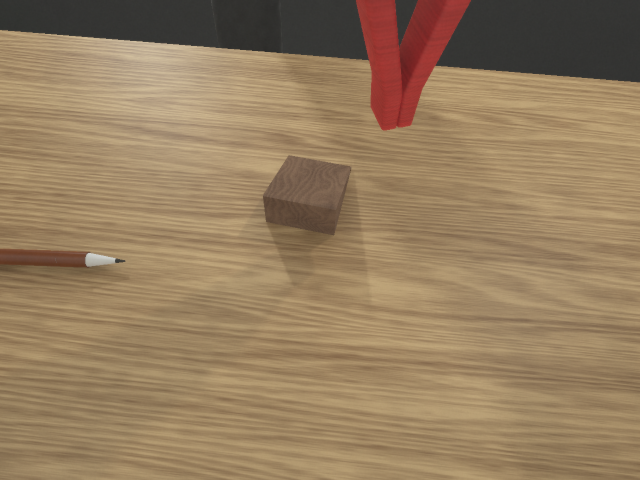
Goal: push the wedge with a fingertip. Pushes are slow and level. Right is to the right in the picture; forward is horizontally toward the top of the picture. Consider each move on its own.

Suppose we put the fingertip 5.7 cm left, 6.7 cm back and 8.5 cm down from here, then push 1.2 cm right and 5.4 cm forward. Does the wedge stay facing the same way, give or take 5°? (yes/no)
no

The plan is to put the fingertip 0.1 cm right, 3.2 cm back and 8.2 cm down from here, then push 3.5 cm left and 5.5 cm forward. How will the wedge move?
It slides, and turns counterclockwise by about 25° (seen from above).

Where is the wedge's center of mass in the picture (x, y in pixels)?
(307, 194)

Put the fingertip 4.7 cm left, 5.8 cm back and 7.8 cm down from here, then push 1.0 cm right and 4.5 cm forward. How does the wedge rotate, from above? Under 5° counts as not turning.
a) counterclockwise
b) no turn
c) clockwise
a

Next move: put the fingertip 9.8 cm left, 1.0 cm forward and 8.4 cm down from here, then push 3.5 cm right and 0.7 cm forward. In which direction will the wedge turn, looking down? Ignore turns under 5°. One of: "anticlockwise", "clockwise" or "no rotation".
clockwise

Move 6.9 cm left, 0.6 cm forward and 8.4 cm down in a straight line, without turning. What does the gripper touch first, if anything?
The wedge

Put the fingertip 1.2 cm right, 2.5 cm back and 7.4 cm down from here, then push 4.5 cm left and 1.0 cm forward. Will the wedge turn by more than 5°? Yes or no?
Yes

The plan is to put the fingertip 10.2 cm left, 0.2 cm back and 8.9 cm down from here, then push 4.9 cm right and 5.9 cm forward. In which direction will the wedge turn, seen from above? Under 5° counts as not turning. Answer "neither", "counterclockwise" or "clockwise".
clockwise

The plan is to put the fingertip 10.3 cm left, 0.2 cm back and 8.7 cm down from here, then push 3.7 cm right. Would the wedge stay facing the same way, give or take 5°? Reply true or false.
false

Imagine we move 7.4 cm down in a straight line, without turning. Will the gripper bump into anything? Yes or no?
No

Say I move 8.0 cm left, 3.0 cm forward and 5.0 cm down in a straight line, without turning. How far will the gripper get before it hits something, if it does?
All the way
